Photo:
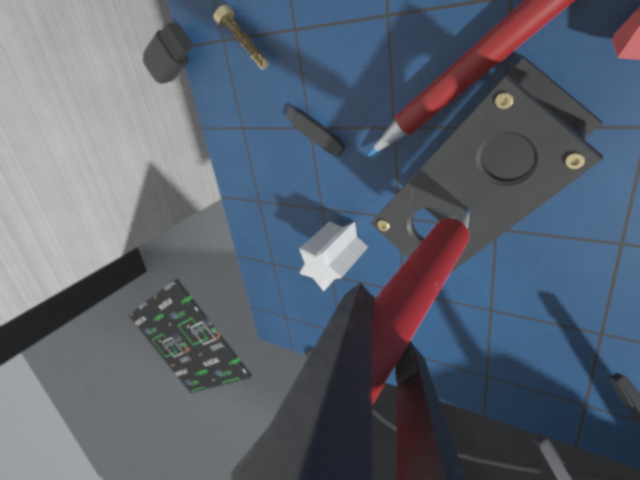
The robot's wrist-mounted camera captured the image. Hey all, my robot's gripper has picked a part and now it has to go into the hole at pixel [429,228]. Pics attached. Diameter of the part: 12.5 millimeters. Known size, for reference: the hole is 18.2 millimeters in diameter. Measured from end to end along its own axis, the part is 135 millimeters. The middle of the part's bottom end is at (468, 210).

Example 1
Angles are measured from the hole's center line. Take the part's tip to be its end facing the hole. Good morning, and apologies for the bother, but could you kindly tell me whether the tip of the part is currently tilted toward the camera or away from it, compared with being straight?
Away

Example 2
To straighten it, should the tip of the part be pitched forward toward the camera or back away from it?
The tip should be pitched forward toward the camera.

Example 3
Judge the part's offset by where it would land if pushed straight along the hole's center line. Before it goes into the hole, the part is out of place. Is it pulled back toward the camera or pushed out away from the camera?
Pulled back

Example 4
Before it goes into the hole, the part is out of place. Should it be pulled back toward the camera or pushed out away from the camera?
Pushed out

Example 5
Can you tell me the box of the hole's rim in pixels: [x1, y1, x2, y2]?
[409, 209, 450, 246]

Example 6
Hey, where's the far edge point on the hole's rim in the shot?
(420, 243)

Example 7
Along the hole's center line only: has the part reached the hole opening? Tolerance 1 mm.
Yes

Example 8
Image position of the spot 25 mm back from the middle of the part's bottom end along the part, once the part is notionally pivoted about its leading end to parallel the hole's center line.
(451, 239)

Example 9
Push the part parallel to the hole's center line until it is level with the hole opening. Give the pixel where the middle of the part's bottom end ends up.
(468, 210)
